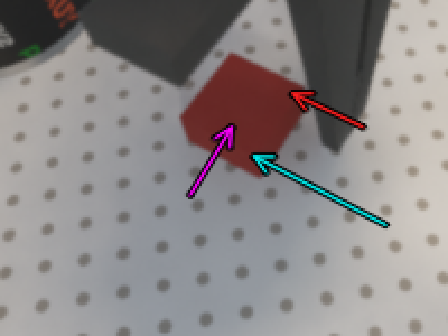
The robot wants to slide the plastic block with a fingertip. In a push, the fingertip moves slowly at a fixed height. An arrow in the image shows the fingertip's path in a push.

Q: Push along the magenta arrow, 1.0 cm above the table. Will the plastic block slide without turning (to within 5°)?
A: Yes.
